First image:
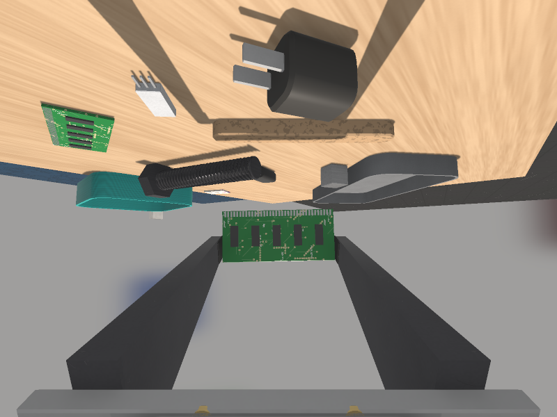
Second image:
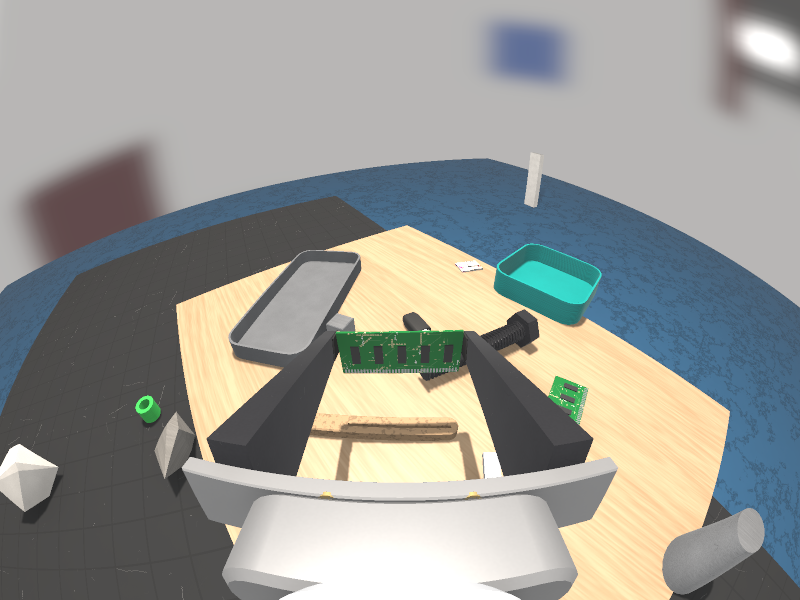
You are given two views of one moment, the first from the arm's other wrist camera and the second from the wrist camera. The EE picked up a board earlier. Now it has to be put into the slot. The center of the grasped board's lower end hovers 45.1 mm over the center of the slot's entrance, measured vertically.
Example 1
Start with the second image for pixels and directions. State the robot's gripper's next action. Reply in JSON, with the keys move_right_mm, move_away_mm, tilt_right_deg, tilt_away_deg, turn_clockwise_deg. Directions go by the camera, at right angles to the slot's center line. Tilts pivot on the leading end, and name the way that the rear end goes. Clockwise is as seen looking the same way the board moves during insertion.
{"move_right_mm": -1.7, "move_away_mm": -12.4, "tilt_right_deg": 1, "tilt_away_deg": -1, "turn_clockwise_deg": 2}
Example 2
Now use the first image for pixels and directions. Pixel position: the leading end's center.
(277, 210)
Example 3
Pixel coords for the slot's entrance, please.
(279, 138)
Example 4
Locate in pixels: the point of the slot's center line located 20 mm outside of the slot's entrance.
(279, 168)
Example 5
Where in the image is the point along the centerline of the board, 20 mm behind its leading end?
(278, 240)
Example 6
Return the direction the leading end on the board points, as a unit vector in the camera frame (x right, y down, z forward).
[-0.02, -1.00, 0.09]
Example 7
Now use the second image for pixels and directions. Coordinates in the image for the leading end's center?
(400, 372)
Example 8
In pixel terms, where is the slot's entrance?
(399, 426)
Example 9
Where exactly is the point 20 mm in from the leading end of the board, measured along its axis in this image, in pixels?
(400, 349)
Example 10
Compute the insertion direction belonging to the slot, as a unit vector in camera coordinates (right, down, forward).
[0.01, 0.82, 0.57]
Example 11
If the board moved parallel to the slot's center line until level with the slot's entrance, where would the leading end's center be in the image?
(401, 412)
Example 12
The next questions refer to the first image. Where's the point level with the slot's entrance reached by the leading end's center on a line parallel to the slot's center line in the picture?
(277, 145)
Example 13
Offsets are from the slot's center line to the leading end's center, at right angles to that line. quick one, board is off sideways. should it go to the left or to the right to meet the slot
to the right
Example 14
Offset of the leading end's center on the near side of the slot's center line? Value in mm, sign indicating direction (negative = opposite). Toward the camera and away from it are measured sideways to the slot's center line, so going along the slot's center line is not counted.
-12.4
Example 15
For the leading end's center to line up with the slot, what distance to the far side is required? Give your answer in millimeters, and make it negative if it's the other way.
-12.4
